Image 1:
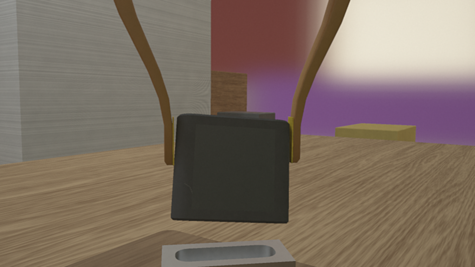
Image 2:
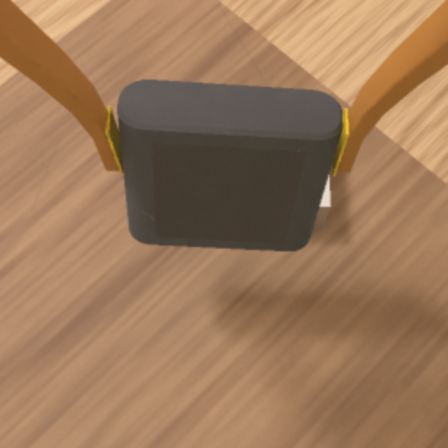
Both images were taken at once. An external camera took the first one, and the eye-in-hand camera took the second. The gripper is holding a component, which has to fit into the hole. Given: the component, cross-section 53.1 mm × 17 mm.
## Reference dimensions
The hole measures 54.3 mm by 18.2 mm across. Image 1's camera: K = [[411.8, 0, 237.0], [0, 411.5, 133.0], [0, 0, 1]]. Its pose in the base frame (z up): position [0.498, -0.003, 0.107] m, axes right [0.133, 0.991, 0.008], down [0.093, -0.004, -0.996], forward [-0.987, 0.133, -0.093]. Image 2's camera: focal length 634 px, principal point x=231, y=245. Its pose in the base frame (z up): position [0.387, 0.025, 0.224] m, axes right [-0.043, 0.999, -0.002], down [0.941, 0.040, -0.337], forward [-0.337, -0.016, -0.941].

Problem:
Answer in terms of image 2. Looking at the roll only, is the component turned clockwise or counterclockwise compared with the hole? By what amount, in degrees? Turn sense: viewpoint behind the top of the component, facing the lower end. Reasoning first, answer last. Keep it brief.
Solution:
Across its lower end, its midline runs from x=132, y=222 to x=306, y=231
Matched to the hole, that would run from x=132, y=222 to x=306, y=230
So it's rolled about 1° clockwise
So: Clockwise, 1°
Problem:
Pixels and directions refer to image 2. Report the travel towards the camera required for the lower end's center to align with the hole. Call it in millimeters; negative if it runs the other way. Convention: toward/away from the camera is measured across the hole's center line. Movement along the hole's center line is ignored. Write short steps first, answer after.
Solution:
Image 2: lower end at x=220, y=226, hole at x=232, y=164
Image 1: lower end at x=230, y=221, hole at x=225, y=252
Let g be the gap along the axis, d the offset away from image 2's camera, and s the offset to the right in image 2
s ≈ -4.2 mm
In image 2 it looks -18.2 mm out along the axis: 0.45 g + 0.89 d + 0.02 s = -18.2
In image 1 it looks 13.4 mm out along the axis: 0.93 g + 0.36 d + 0.06 s = 13.4
Solving: g = 28.0 mm, d = -34.5 mm
So: -34.5
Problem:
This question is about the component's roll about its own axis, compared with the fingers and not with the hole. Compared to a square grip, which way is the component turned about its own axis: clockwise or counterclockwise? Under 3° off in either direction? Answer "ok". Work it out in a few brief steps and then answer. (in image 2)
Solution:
Across its lower end, its midline runs from x=132, y=222 to x=306, y=231
Square in the fingers, that would run from x=132, y=222 to x=306, y=231
So it's rolled about 0°
So: ok
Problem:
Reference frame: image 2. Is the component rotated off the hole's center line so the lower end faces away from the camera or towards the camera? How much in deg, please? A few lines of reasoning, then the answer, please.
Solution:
Lower end at x=220, y=226
30 mm back along its center line: x=227, y=156
If it were straight, that would be at x=218, y=182
The difference has a component of 28.5 px away from the camera
At about 3.57 px/mm, that's 28.5 / 3.57 = 8.0 mm
Its top leans asin(8.0 / 30) = 15° that way, so its lower end points towards the camera
So: Towards, 15°
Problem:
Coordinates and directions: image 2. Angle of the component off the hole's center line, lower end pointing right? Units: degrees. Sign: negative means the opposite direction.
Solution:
-5
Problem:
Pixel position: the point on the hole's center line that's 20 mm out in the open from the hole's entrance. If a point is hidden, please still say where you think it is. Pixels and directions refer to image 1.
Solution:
x=226, y=216
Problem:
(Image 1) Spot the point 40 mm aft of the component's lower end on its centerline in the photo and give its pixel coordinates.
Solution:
x=233, y=134
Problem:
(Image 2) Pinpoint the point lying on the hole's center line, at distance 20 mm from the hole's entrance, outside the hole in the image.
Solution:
x=232, y=136
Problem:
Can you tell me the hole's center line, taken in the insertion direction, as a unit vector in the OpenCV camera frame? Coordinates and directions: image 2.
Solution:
[0.00, 0.34, 0.94]
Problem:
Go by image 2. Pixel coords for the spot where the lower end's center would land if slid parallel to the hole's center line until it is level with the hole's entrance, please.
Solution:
x=221, y=257
